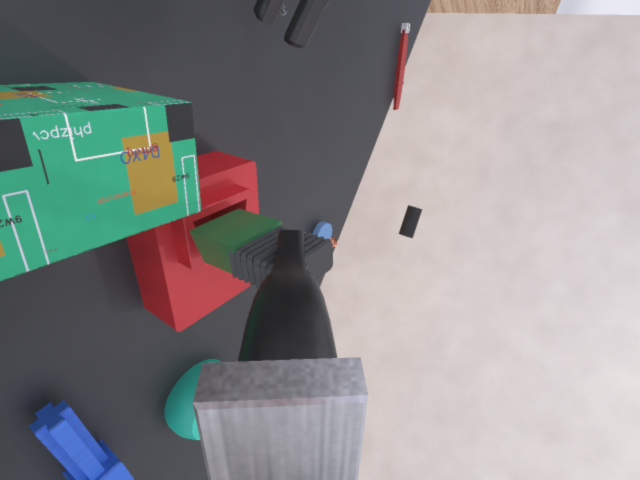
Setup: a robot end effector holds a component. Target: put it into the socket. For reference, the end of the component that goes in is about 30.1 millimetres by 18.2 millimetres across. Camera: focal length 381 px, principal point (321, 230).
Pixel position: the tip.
(217, 235)

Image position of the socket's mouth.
(223, 228)

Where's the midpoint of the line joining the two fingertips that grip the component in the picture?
(291, 257)

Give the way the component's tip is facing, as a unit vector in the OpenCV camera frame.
[-0.80, -0.23, 0.55]

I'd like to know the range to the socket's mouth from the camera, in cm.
19.8 cm

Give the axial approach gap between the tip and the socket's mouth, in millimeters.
2.2 mm

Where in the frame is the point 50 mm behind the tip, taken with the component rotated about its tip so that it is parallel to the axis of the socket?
(295, 272)

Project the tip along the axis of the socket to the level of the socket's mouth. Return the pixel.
(214, 234)

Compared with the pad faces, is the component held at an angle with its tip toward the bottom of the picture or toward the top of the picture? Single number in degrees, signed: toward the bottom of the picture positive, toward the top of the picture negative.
5

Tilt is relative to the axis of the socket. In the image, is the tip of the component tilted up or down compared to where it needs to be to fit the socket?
down

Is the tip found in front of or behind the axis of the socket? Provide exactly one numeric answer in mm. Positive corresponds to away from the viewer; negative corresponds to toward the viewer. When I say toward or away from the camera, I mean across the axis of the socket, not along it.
-4.3

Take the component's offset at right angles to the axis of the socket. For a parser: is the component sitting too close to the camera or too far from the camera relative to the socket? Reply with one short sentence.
It is too close to the camera.

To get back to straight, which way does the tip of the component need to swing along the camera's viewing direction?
Toward the camera
